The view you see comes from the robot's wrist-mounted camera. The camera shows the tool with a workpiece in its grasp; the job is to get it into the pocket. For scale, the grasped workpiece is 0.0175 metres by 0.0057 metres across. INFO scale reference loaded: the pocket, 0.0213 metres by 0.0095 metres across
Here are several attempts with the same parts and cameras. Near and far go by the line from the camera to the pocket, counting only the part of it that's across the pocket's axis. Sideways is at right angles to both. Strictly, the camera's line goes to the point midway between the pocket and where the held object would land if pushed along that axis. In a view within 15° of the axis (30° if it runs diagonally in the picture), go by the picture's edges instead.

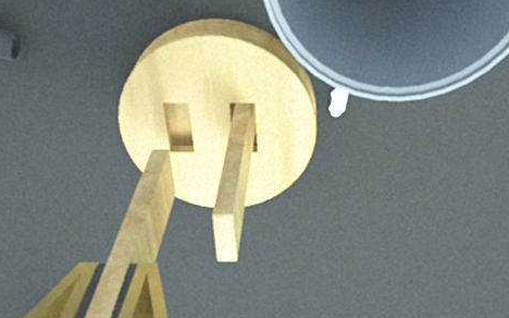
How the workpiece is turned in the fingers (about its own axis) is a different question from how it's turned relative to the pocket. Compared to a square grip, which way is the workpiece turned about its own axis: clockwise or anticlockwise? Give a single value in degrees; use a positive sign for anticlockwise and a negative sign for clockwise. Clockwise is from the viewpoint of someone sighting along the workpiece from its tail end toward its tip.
0
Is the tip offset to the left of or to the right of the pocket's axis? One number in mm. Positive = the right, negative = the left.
0.0
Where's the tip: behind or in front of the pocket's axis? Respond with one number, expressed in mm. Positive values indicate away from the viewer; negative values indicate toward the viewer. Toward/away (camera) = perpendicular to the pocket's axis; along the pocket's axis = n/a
0.0
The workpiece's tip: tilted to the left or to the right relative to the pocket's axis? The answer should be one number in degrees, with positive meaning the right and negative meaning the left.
0
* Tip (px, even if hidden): x=164, y=170

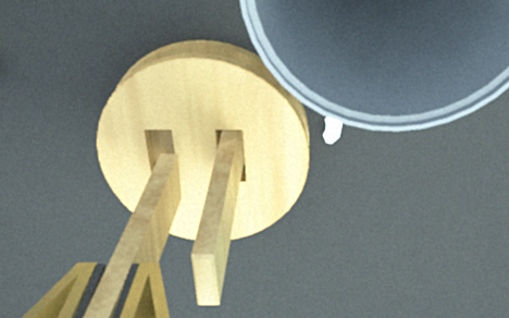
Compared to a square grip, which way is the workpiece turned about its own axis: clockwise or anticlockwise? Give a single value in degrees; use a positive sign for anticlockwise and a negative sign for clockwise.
-2
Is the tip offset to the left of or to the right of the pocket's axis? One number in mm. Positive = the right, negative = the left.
5.4
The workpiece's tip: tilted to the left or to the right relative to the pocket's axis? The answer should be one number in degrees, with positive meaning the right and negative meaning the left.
2
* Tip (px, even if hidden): x=172, y=175

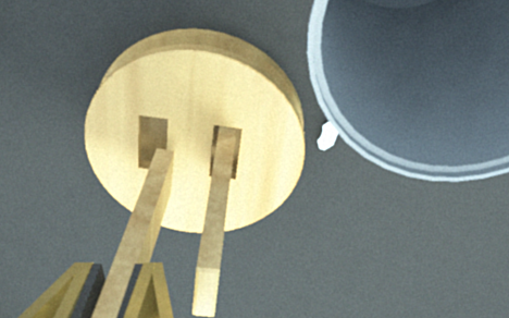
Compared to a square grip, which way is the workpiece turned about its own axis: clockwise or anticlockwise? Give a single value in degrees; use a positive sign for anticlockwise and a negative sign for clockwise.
-11
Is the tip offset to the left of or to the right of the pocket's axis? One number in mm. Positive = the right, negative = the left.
6.1
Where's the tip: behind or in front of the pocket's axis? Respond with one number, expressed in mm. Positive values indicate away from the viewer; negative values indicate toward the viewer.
5.6
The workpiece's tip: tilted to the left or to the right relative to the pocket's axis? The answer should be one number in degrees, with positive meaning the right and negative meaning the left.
2
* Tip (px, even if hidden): x=164, y=170

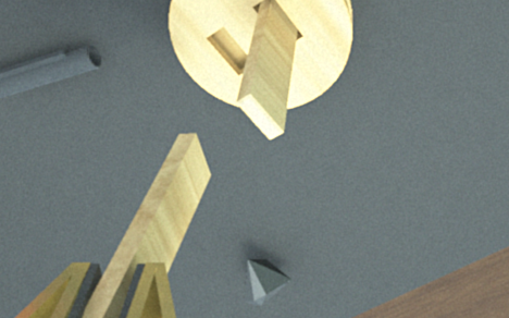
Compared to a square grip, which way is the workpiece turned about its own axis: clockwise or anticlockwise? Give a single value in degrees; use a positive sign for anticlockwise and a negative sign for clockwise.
10
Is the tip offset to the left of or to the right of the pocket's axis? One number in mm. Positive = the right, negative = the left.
-1.8
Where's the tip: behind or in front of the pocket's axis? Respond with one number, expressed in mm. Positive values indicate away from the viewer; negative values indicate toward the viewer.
-1.1
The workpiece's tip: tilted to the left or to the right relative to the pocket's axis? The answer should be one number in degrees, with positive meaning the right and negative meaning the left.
6
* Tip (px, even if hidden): x=196, y=153

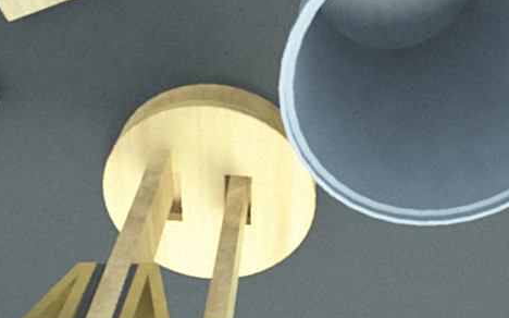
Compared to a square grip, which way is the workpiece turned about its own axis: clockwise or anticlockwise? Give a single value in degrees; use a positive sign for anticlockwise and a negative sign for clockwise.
-2
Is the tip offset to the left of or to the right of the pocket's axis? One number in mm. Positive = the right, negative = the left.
-3.9
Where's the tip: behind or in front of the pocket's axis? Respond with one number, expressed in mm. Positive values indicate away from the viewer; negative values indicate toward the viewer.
-10.5
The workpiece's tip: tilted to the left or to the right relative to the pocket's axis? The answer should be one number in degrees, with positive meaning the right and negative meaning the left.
0
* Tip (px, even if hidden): x=164, y=171

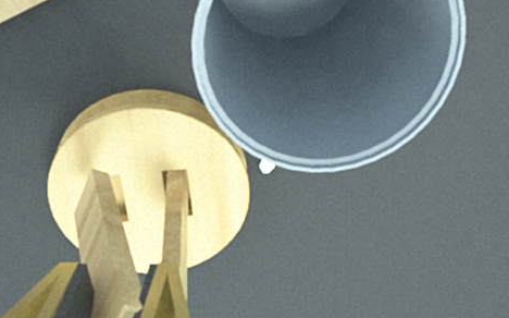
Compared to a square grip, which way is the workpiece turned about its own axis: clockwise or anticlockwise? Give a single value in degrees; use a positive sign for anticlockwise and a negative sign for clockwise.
-28
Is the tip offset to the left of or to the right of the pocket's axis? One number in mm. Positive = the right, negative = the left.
-7.5
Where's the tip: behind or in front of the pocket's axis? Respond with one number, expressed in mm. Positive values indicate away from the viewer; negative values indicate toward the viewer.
-13.4
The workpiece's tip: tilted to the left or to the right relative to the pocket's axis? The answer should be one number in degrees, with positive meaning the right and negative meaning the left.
-12
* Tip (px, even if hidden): x=90, y=192

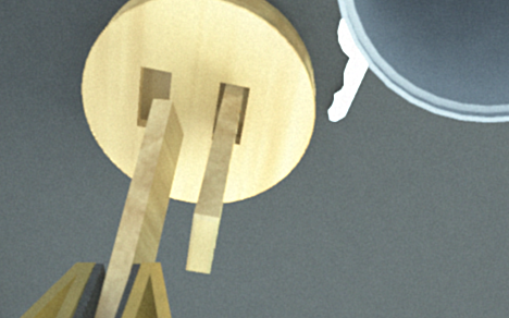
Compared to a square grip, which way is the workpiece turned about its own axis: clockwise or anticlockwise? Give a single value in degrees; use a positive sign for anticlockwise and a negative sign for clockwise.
1
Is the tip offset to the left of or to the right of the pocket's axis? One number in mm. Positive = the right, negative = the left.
6.2
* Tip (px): x=169, y=115

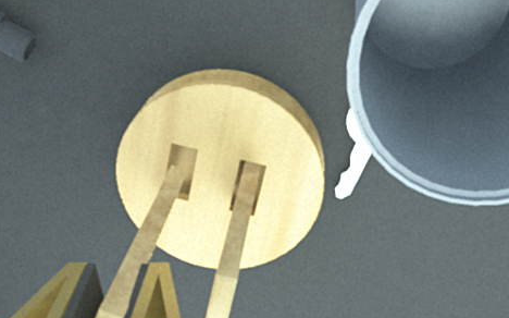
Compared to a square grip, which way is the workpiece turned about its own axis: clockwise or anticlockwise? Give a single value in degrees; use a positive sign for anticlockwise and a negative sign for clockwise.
-25
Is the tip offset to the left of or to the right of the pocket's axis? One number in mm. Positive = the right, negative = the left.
-0.5
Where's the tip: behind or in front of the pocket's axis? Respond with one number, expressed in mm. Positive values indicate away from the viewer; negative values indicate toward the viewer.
2.3
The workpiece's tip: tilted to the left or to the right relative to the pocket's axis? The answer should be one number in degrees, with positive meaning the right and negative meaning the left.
0
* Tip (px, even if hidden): x=171, y=187
